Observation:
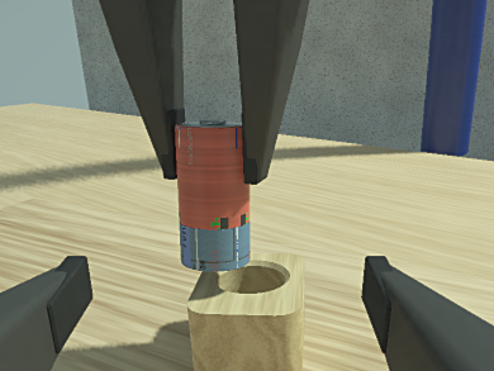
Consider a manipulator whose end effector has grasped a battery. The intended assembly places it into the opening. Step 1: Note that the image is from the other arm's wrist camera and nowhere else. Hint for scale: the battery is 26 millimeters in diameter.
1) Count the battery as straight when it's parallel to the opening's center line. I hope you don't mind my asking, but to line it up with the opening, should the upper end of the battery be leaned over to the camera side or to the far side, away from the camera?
Camera side
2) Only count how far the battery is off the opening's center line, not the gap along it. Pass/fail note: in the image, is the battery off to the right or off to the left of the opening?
Off to the left
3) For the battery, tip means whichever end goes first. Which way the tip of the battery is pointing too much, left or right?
It points too much to the left.
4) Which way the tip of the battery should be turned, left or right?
It should be turned to the right.
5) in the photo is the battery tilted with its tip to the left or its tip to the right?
left
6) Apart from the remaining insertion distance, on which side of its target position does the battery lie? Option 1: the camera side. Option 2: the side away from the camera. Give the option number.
1
